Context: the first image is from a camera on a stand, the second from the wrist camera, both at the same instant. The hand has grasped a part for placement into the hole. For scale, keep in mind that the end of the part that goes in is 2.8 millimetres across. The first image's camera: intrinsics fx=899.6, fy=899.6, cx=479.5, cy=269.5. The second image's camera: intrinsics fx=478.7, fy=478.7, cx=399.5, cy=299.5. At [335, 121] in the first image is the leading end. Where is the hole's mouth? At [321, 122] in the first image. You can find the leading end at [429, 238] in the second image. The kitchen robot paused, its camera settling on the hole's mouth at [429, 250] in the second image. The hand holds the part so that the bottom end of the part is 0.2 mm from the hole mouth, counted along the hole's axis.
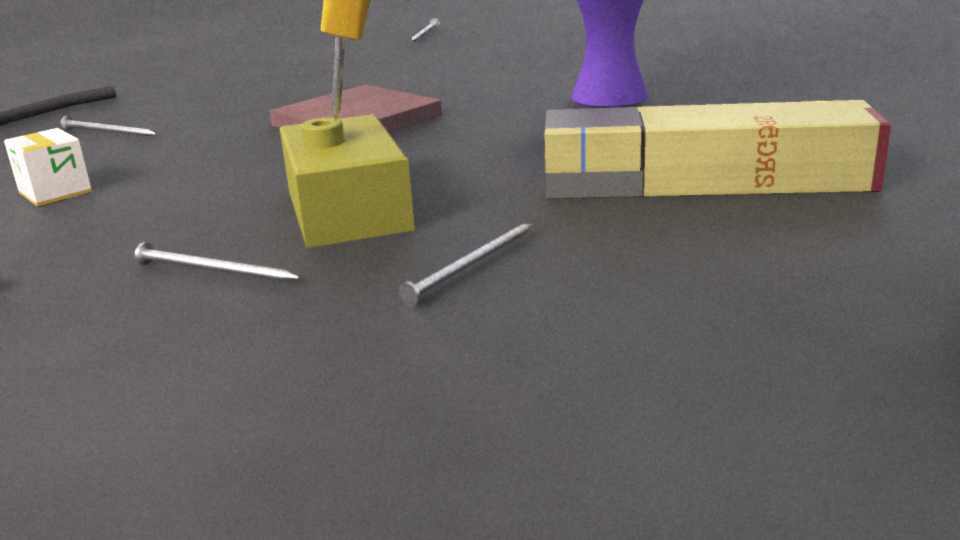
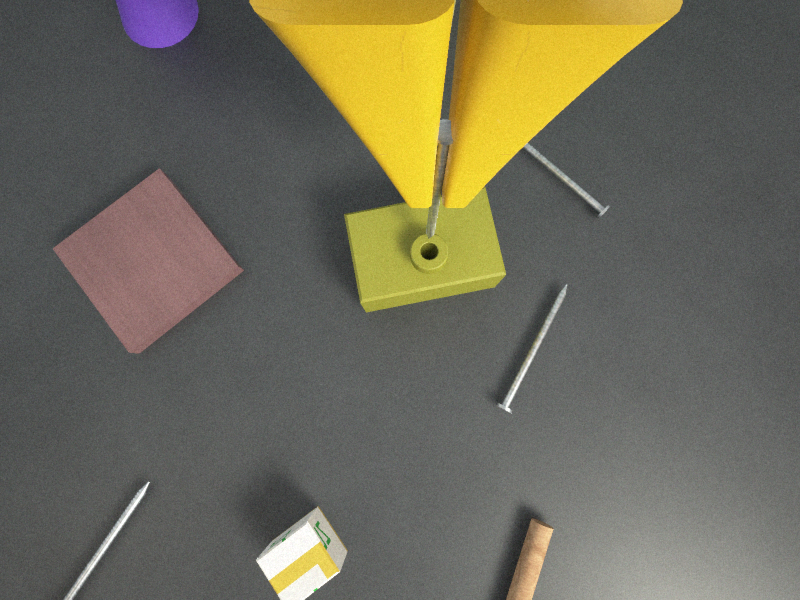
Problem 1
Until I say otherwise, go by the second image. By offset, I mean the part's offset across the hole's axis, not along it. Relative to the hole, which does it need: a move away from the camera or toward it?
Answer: toward

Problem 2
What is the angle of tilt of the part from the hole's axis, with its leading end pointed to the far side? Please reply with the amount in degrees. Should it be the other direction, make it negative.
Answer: -11

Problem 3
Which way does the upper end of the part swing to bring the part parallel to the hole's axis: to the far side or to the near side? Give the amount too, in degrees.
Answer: Near side, 11°

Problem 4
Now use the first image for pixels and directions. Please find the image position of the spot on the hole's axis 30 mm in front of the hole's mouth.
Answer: [307, 21]

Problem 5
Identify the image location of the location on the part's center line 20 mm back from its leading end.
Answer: [339, 55]

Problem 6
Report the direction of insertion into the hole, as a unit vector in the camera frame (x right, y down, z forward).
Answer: [0.05, 0.90, 0.43]

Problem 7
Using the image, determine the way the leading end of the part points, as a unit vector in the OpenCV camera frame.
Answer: [-0.13, 0.89, 0.44]

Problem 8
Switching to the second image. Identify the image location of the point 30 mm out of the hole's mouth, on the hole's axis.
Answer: [433, 220]

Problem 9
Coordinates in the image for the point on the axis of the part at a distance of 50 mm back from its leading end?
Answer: [444, 137]

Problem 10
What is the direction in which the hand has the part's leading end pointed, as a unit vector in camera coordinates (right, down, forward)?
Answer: [-0.01, 0.34, 0.94]

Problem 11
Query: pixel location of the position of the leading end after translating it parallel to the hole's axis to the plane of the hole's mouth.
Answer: [429, 238]

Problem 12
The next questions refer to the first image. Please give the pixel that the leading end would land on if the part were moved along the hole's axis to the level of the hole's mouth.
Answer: [335, 121]

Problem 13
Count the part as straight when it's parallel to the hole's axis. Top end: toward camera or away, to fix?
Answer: away

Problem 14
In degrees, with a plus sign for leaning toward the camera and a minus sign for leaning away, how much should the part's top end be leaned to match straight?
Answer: -3°
